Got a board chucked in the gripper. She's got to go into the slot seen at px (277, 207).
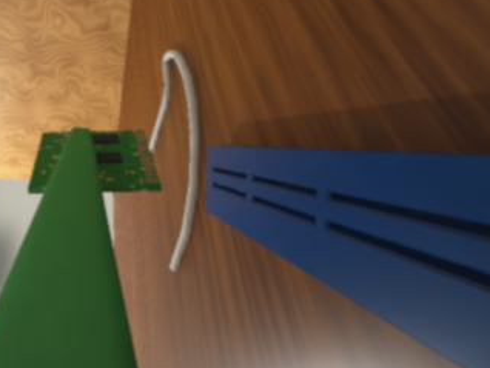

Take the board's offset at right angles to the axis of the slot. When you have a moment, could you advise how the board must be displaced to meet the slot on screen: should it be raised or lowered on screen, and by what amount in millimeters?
Lowered, 15.8 mm
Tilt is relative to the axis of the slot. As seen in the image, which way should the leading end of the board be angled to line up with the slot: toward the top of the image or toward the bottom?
bottom
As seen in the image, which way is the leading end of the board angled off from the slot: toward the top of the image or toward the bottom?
top
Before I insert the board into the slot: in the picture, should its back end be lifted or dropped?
Lifted
